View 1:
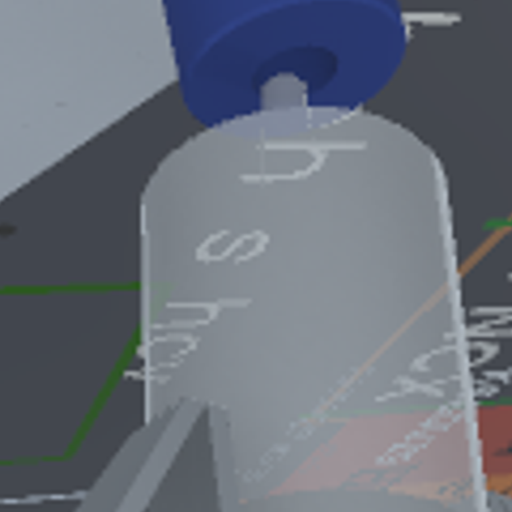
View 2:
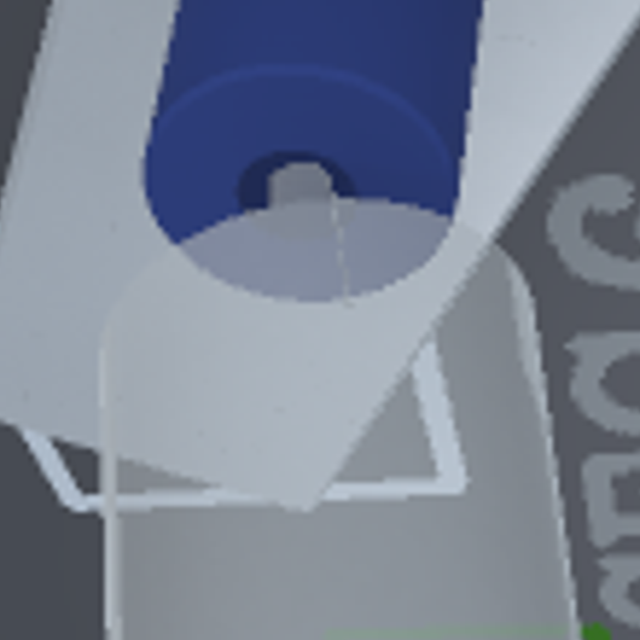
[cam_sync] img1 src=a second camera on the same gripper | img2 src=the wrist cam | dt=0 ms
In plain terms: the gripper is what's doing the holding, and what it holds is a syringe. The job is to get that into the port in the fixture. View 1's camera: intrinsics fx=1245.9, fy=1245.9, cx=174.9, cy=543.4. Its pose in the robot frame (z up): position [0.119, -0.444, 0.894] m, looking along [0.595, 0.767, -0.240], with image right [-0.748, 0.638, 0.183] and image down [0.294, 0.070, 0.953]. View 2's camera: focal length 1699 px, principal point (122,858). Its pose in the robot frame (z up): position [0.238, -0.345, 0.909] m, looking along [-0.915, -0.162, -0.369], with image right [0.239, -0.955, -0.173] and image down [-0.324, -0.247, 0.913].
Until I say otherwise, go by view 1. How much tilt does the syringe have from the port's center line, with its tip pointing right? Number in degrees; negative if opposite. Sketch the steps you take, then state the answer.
Tip at (283,90)
30 mm back along its center line: (307,414)
If it were straight, that would be at (363,428)
The difference has a component of 49.9 px left
At about 13.43 px/mm, that's 49.9 / 13.43 = 3.7 mm
Its rear end leans asin(3.7 / 30) = 7° that way, so its tip points right
Final answer: 7
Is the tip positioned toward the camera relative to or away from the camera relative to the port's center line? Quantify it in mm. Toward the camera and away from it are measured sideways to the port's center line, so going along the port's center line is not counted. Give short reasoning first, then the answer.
View 1: tip at (283,90), port at (294,74)
View 2: tip at (300,185), port at (297,197)
Let g be the gap along the axis, d the offset away from view 1's camera, and s the offset to the right in view 1
s ≈ -1.2 mm
In view 1 it looks 0.9 mm out along the axis: 0.84 g + 0.54 d = 0.9
In view 2 it looks -0.7 mm out along the axis: 0.73 g - 0.44 d + 0.53 s = -0.7
Solving: g = 0.5 mm, d = 0.9 mm
Final answer: Away, 0.9 mm
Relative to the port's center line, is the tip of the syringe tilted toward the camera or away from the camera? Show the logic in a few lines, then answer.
If it were straight, the syringe would be seen about 58° from end-on
It's seen about 49° from end-on
Its rear end leans 58 - 49 = 9° toward the camera, so its tip points away from the camera
Final answer: Away
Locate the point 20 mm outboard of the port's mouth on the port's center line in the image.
(347,295)
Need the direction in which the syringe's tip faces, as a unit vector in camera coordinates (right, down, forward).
[-0.03, -0.93, 0.36]
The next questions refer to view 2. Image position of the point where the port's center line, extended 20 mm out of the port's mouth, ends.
(247,478)
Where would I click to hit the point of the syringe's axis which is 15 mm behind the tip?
(317,400)
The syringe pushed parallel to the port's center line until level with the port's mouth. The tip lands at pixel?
(301,178)
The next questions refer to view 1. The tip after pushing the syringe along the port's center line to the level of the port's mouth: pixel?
(282,84)
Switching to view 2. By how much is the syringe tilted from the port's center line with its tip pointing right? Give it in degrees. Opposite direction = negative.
-12
